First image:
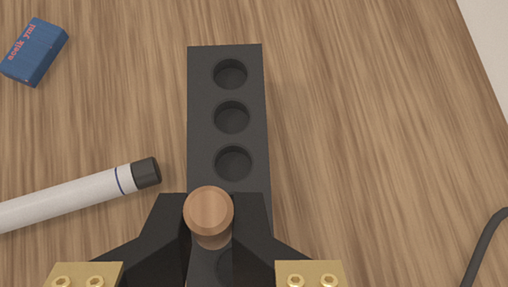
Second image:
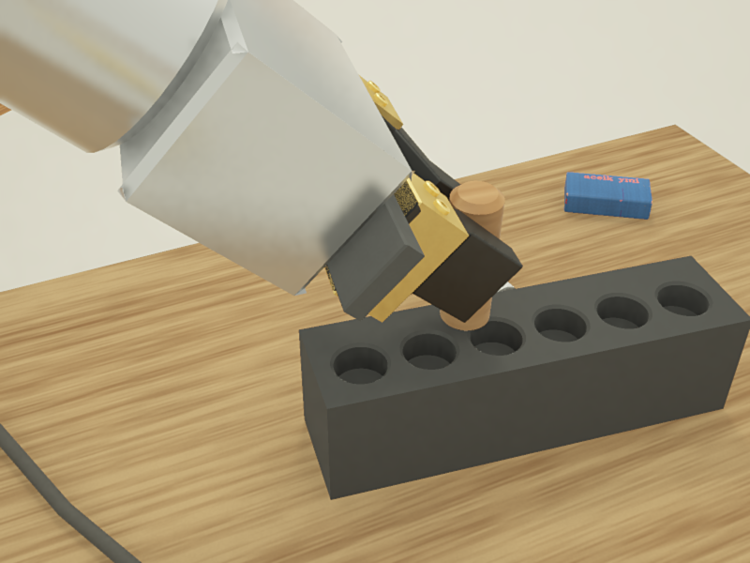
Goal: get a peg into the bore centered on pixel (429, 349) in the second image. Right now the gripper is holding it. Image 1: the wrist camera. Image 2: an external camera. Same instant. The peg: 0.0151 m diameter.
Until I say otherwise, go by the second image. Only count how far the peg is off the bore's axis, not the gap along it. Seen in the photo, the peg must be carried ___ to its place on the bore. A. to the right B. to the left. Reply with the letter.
B
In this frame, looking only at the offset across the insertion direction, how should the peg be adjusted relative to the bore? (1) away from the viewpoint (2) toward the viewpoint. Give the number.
2
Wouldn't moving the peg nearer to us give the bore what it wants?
Yes
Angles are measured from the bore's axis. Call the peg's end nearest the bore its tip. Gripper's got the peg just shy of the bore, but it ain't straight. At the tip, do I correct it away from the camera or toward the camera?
Toward
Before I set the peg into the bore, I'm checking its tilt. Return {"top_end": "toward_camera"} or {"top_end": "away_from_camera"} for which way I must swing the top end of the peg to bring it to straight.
{"top_end": "away_from_camera"}
